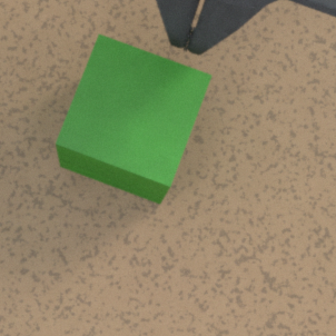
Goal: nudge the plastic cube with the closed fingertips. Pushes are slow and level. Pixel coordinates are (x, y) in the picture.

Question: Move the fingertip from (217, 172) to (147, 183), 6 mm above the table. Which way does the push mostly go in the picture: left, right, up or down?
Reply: left

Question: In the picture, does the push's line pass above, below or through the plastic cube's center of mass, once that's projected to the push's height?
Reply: Below it

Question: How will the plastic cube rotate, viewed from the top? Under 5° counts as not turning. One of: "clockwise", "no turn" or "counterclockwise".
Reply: clockwise
